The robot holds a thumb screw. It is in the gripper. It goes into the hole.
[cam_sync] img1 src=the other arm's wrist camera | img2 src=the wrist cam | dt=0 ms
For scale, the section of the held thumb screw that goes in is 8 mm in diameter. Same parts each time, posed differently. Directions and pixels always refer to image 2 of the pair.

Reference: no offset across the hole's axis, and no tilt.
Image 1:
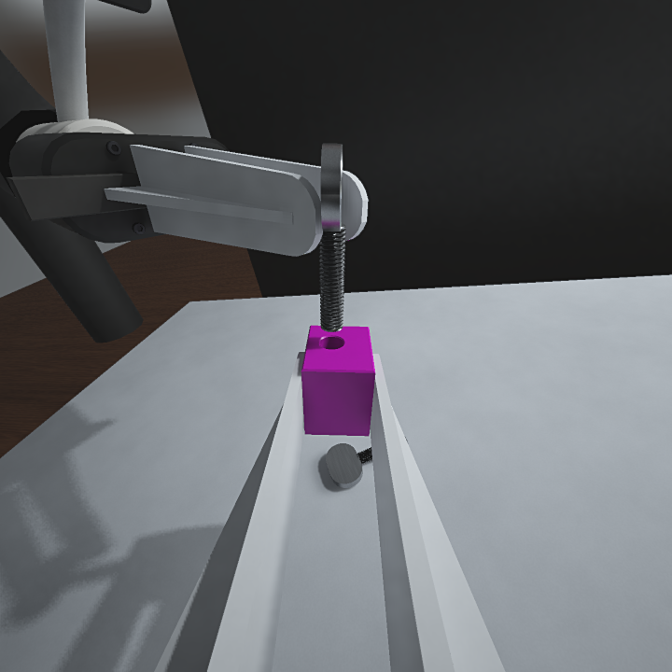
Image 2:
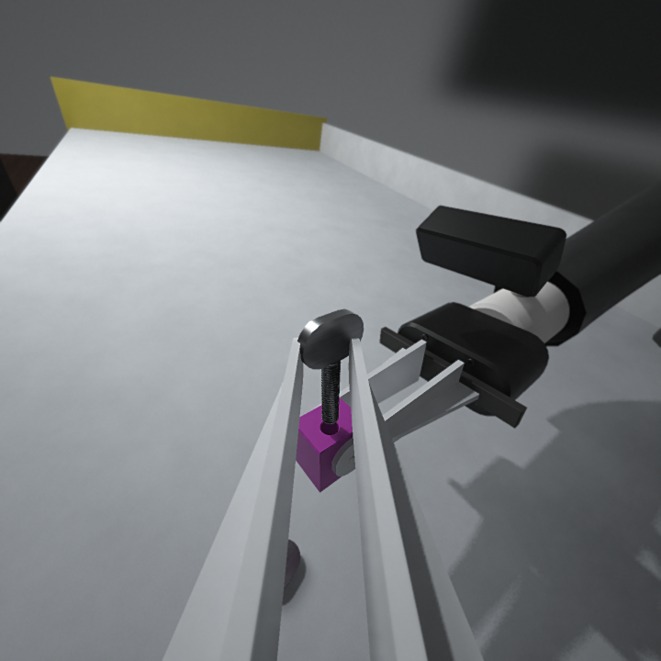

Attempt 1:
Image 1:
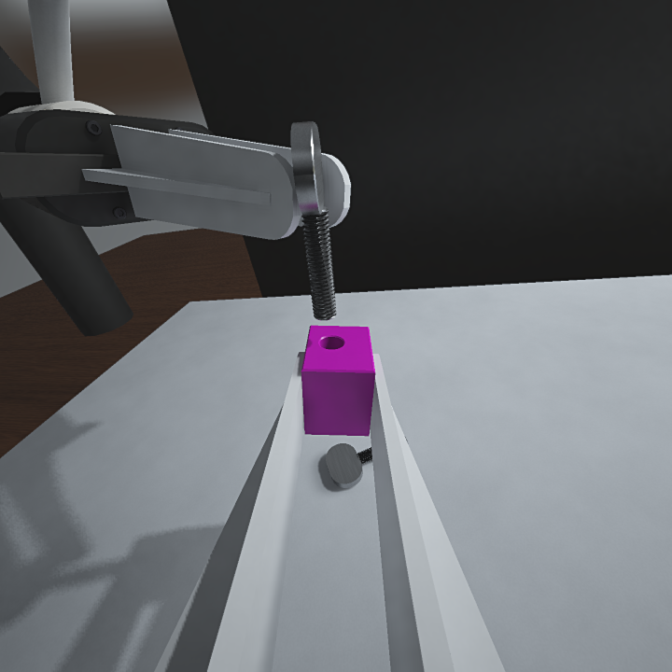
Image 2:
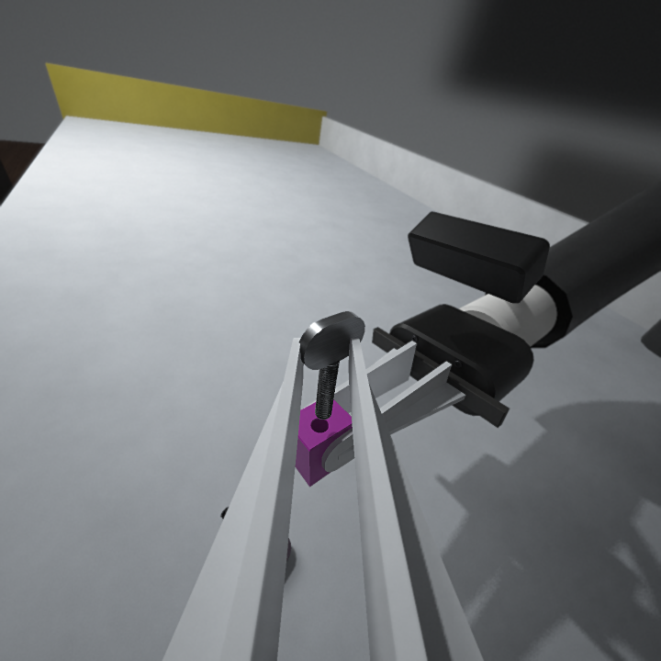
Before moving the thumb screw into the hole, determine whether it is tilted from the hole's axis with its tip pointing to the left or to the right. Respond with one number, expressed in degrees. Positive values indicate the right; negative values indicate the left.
-4

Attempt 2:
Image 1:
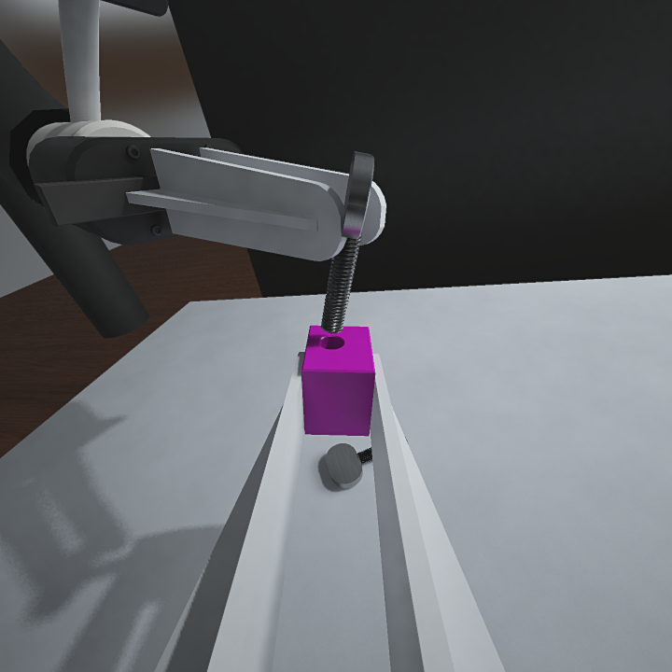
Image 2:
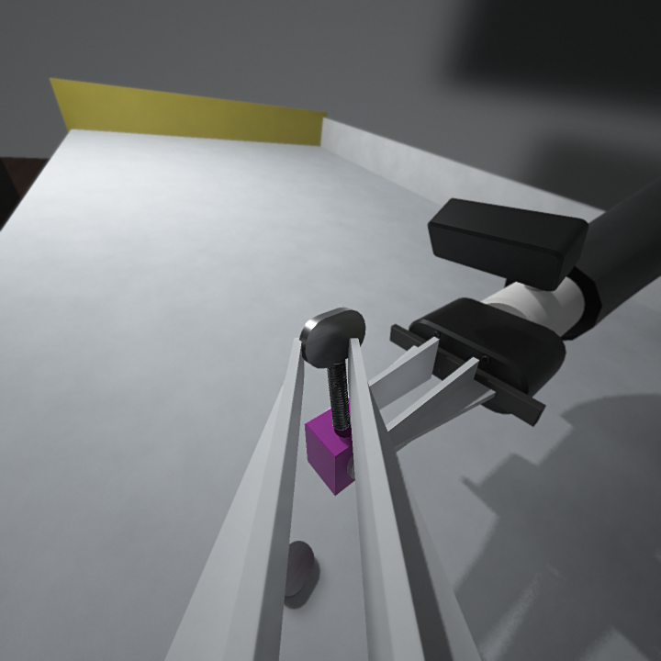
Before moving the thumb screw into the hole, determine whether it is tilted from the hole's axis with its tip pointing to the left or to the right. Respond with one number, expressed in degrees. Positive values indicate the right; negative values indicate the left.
5

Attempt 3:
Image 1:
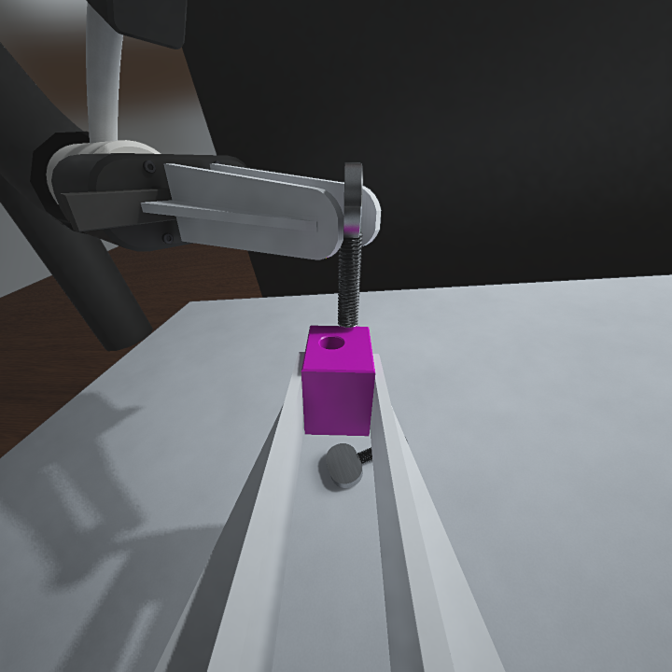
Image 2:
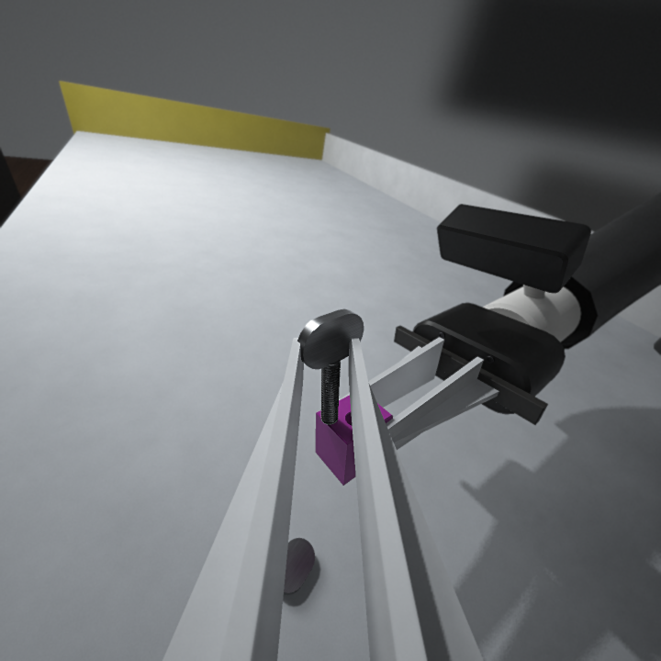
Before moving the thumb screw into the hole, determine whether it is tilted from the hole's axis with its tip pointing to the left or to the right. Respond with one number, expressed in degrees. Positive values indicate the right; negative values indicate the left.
1

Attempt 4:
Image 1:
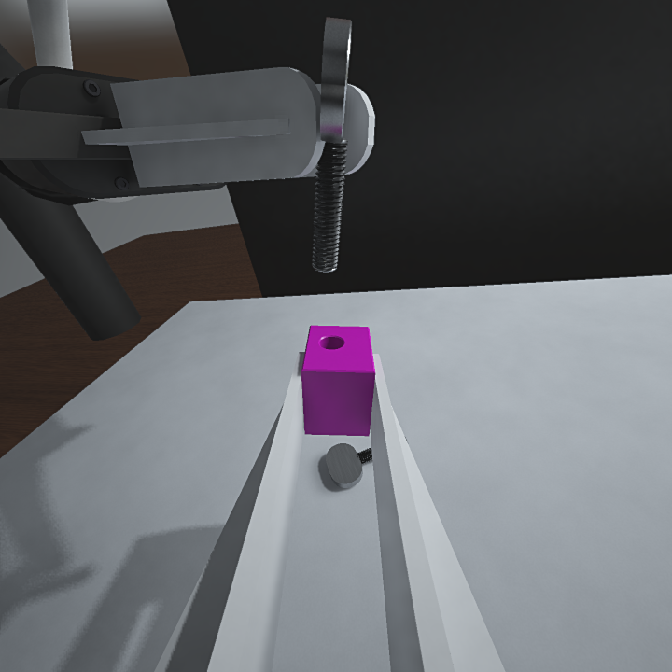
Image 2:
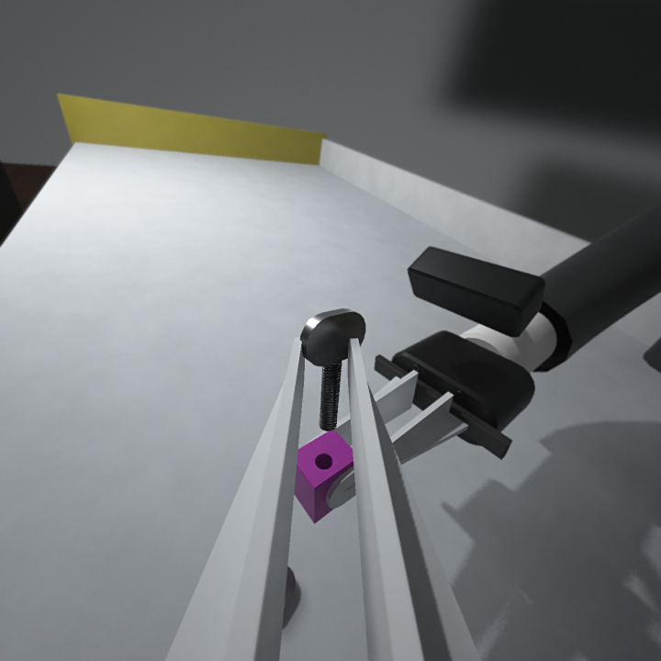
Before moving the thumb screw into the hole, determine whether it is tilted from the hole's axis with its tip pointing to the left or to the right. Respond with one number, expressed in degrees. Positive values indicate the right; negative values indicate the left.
-2
